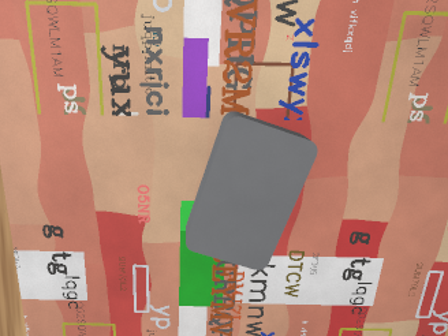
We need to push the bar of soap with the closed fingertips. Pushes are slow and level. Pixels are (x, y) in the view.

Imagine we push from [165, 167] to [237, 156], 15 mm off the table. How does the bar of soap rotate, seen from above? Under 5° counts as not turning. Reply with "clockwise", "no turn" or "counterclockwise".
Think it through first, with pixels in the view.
In the view, it goes mostly right.
The center of mass is at [246, 193].
The push's line passes above the center of mass.
Pushing right, above the center of mass, turns it clockwise.
Answer: clockwise
